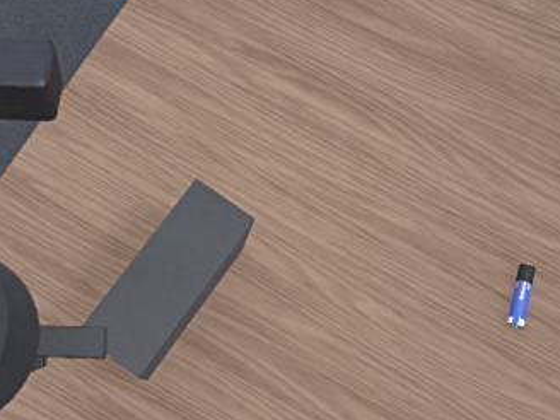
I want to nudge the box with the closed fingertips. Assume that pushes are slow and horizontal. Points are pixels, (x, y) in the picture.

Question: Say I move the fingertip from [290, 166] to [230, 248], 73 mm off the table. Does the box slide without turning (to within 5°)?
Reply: No.
